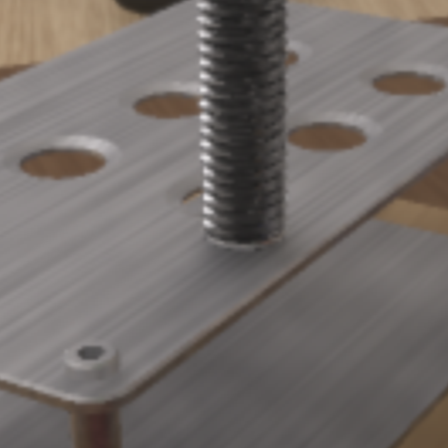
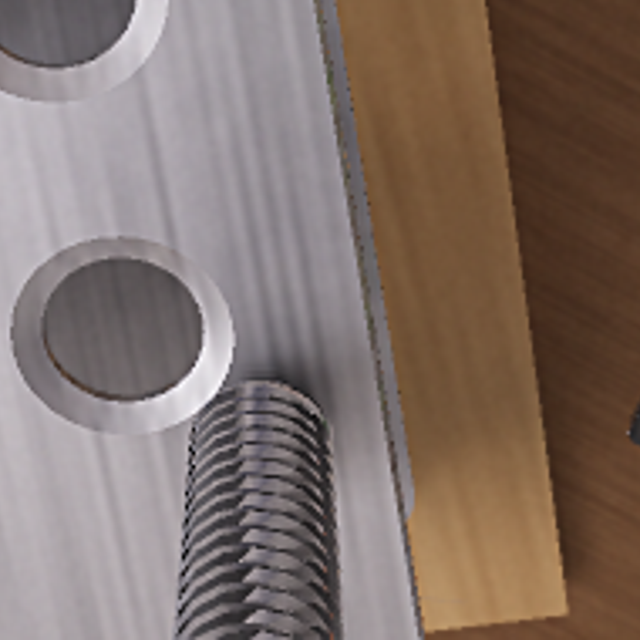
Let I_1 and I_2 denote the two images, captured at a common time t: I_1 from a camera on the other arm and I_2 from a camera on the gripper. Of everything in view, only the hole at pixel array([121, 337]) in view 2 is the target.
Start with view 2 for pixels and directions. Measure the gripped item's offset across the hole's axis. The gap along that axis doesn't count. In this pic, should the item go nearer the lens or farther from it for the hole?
Nearer
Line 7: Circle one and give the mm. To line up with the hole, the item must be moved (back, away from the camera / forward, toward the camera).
Forward, toward the camera, 6.7 mm
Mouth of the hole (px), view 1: (227, 194)
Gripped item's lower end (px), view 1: (244, 233)
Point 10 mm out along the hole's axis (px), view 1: (225, 117)
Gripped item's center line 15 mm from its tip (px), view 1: (243, 110)
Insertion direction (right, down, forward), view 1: [-0.01, 0.92, 0.39]
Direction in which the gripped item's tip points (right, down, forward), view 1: [-0.02, 0.92, 0.39]
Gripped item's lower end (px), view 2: (261, 439)
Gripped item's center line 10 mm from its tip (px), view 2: (259, 539)
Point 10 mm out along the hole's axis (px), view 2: (105, 429)
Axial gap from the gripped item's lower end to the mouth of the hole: 0.2 mm
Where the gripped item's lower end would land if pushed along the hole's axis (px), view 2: (261, 438)
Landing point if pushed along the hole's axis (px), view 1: (244, 235)
